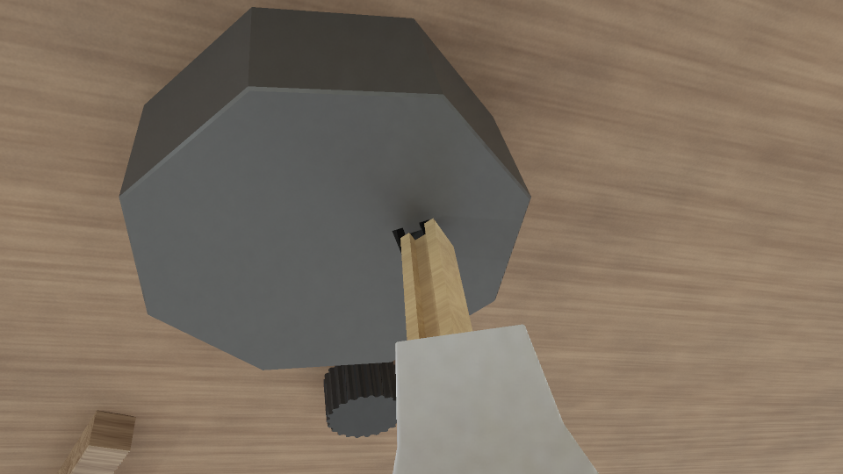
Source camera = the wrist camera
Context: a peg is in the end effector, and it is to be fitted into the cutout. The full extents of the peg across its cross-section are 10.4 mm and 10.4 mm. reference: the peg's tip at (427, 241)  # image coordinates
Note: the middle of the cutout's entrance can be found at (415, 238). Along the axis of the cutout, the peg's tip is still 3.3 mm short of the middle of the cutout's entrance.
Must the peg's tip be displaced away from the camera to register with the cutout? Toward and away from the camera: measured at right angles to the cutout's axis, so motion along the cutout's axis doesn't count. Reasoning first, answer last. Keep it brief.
Tip at (427, 241), cutout at (415, 238)
Gap along the axis ≈ 3.3 mm
Pushed straight in, it lands at (424, 233)
Its miss has a component of 2.7 px towards the camera
Scale that way ≈ 2.56 px/mm
Offset = 2.7 / 2.56 = 1.1 mm
Answer: Yes
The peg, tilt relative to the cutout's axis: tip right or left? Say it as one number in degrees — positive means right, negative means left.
3
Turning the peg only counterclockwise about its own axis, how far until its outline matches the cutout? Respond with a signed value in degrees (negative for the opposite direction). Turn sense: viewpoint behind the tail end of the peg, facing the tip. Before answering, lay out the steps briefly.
Across its tip, its midline runs from (412, 249) to (441, 232)
Matched to the cutout, that would run from (410, 245) to (443, 236)
So it's rolled about 17° counterclockwise
Answer: -17
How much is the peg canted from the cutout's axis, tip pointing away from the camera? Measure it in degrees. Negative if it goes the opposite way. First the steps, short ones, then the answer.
If it were straight, the peg would be seen about 46° from end-on
It's seen about 28° from end-on
Its tail end leans 46 - 28 = 18° towards the camera, so its tip points away from the camera
Answer: 18
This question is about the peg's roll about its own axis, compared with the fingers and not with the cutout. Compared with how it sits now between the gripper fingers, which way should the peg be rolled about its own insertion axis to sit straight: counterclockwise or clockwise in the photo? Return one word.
clockwise
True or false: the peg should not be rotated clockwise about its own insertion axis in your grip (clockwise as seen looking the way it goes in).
False
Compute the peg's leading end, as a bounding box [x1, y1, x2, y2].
[405, 221, 448, 260]
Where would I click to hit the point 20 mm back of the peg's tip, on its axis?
(432, 279)
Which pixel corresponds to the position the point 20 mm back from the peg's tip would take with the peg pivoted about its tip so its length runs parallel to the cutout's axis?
(441, 297)
